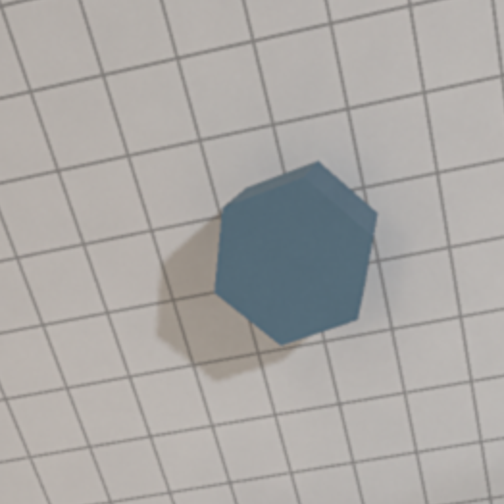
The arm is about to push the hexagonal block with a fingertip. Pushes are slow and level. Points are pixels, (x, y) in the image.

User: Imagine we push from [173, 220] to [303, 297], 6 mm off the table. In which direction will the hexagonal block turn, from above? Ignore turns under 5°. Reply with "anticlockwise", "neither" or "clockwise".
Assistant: anticlockwise
